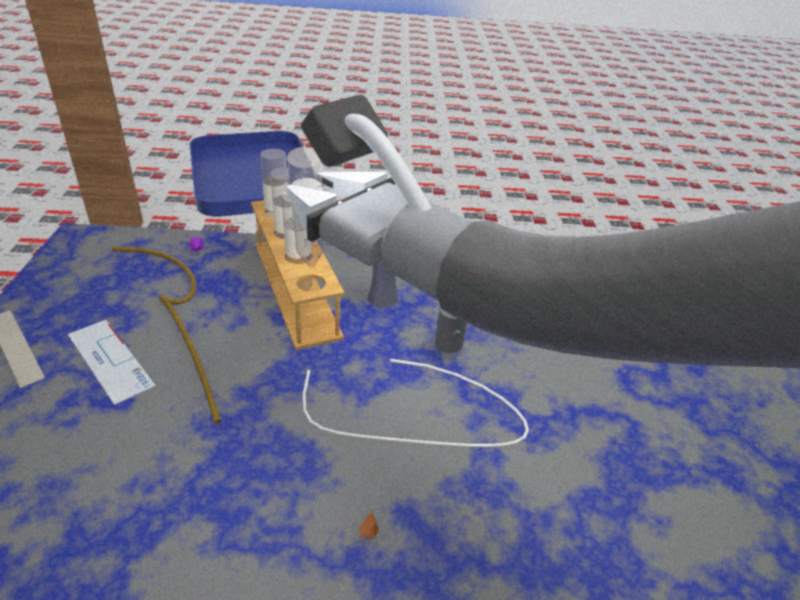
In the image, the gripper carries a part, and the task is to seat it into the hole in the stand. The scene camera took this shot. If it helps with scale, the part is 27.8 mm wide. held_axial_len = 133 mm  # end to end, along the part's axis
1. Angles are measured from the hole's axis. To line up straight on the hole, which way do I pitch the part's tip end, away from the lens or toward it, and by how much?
Toward the lens, 13°
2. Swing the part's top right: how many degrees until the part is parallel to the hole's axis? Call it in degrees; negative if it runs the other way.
1
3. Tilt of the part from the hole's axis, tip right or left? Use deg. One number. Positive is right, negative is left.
1
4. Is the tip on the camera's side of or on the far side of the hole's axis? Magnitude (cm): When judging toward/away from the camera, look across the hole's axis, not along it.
far side, 0.60 cm
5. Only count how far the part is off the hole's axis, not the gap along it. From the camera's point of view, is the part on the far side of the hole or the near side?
The far side
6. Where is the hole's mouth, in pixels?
(311, 282)
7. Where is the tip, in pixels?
(311, 264)
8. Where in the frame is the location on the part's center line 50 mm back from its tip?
(309, 228)
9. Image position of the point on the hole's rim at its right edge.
(325, 282)
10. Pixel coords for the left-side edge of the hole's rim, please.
(296, 283)
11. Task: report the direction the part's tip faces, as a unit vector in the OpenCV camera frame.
[-0.06, 0.64, 0.76]
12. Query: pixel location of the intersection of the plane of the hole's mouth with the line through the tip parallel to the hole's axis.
(312, 279)
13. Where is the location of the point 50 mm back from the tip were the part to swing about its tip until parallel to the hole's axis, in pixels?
(310, 221)
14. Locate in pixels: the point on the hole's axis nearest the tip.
(310, 268)
